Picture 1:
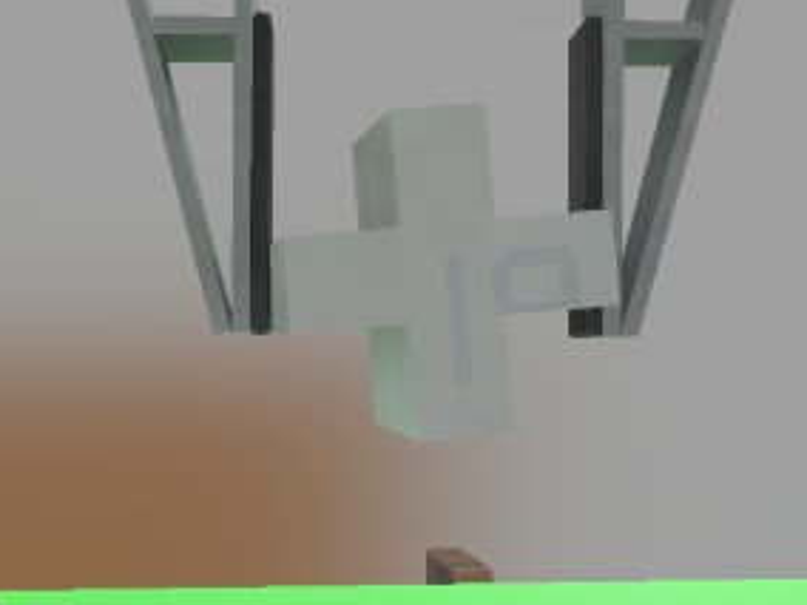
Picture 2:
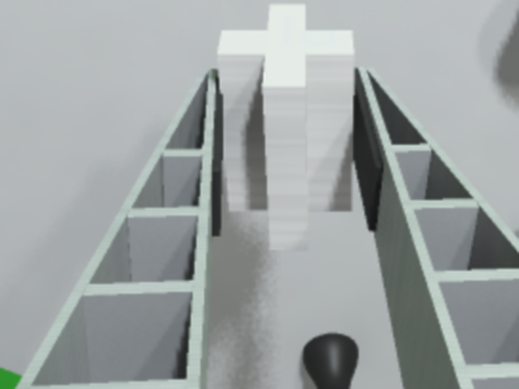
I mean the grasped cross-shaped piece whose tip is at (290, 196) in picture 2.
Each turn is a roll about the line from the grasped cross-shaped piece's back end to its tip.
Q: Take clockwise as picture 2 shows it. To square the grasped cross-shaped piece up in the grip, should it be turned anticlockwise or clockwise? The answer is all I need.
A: Anticlockwise
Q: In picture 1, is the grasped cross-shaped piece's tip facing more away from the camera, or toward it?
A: Toward
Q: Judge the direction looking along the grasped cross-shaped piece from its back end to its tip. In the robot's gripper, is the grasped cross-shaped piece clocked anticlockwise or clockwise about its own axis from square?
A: Clockwise
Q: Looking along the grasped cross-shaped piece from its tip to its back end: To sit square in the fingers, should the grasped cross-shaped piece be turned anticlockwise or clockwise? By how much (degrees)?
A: 6° clockwise
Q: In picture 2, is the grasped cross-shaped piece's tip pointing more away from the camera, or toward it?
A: Away
